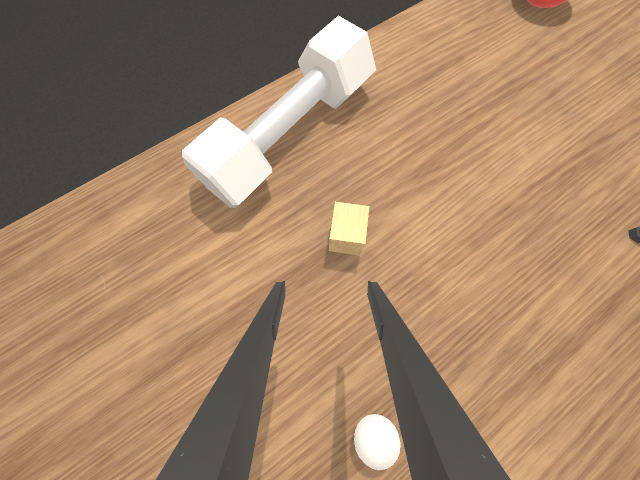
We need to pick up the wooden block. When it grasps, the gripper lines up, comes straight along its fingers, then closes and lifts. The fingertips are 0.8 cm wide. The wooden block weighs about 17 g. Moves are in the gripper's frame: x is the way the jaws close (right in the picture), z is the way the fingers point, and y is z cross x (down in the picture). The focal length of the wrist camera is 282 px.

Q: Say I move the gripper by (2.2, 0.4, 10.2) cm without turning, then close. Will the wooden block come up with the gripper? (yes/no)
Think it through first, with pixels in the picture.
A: Open fingertips: (325, 228) and (375, 228)
Their height above the table: 0.9 cm
Way in: clear.
The fingers overlap it by 3.3 cm from their tips.
Width at the pads: 2.8 cm
Once gripped, the pads press on it head-on.
Weight: about 17 g
Center of mass: (348, 229)
The pads can hold that.
Answer: yes

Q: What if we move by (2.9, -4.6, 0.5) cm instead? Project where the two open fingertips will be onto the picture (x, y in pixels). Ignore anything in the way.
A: (344, 196) and (434, 195)

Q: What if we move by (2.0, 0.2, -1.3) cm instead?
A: (323, 307) and (413, 307)
